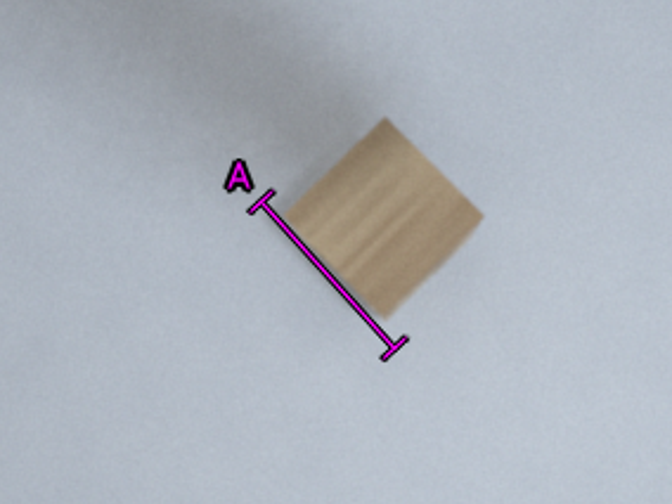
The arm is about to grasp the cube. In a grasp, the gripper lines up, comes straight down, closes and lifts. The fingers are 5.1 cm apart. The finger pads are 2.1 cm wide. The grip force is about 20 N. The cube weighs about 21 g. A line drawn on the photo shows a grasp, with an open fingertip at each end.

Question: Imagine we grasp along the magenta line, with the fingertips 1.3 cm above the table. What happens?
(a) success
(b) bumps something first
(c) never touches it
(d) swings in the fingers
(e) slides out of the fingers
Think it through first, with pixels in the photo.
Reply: Open fingertips: (261, 201) and (394, 348)
Way in: clear.
The fingers overlap it by 2.0 cm from their tips.
Width at the pads: 3.2 cm
Once gripped, the pads press on it head-on.
Weight: about 21 g
Center of mass: (385, 227), 1.5 cm horizontally from the middle of where it's gripped
The pads can hold that.
Answer: a
